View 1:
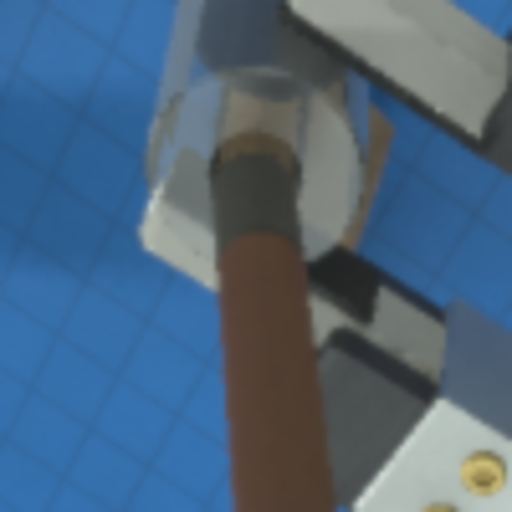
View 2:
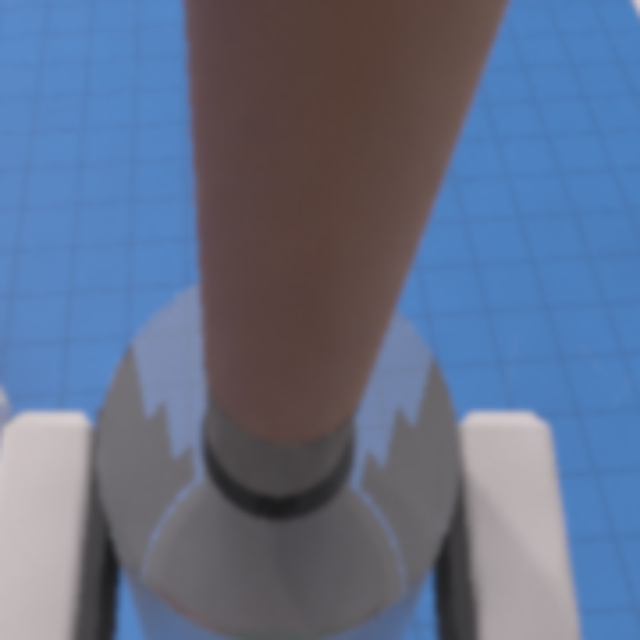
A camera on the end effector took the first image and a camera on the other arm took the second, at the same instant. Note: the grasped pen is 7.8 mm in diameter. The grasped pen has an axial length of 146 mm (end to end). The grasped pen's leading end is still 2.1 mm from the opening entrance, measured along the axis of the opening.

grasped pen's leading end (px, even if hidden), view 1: x=252, y=186
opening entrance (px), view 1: x=255, y=176
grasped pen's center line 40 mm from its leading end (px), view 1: x=278, y=450
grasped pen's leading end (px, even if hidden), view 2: x=277, y=420
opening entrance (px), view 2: x=278, y=435
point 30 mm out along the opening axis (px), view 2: x=287, y=183
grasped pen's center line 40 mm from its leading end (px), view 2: x=320, y=134
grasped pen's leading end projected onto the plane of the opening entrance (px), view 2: x=277, y=433
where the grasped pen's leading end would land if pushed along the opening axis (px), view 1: x=254, y=176
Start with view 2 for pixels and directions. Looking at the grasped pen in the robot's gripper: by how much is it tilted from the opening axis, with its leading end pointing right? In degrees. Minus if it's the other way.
-1
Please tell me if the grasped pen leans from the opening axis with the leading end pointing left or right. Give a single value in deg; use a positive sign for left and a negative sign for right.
1
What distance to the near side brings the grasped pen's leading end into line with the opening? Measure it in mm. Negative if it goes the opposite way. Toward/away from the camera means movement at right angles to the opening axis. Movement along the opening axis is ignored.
0
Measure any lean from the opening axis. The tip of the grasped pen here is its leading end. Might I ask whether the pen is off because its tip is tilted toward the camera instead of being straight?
No
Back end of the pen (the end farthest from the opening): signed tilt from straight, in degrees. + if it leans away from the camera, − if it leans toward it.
-7°
